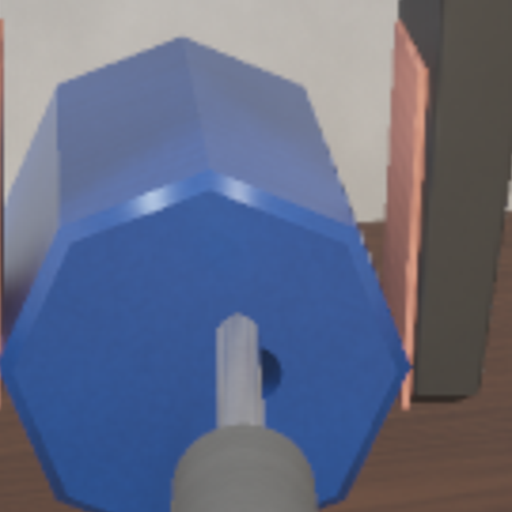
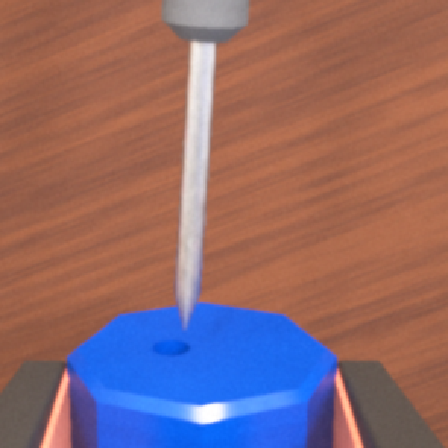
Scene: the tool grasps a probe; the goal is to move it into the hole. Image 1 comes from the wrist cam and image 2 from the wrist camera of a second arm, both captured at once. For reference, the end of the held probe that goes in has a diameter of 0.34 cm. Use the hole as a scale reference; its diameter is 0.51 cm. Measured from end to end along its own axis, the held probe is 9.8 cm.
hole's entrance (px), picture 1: (252, 374)
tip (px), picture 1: (237, 315)
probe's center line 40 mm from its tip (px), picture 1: (243, 498)
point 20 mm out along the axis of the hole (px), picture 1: (272, 468)
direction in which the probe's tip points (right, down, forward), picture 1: [0.01, -0.23, 0.97]
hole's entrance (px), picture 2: (171, 347)
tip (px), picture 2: (184, 329)
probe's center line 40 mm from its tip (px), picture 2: (205, 8)
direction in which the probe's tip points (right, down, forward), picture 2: [-0.06, 0.96, 0.29]
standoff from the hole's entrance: 5.9 mm
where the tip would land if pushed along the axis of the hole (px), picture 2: (185, 372)
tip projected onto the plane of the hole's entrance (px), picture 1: (232, 291)
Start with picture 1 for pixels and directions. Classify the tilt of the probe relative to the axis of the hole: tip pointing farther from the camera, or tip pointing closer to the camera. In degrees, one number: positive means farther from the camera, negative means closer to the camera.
3
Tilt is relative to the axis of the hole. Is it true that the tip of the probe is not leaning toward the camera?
Yes
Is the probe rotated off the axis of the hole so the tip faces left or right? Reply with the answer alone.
right
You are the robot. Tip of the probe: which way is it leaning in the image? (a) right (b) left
a
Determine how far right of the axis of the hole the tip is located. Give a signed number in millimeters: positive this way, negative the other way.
-0.3
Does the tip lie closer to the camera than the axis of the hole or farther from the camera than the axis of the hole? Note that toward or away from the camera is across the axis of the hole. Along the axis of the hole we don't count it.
closer
